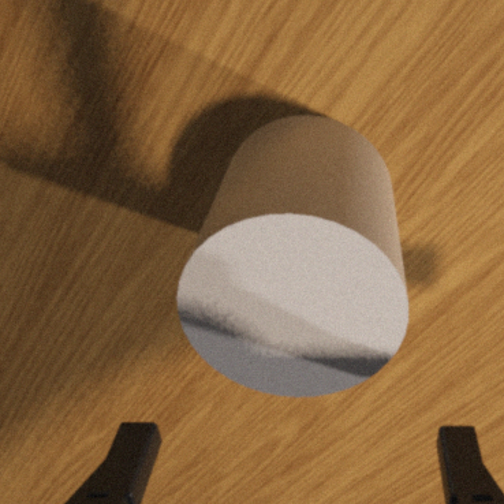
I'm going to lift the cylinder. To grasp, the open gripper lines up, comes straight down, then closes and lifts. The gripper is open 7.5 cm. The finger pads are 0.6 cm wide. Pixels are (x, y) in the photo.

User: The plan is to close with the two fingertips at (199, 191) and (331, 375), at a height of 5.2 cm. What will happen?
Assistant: It's held firmly, and lifts cleanly.
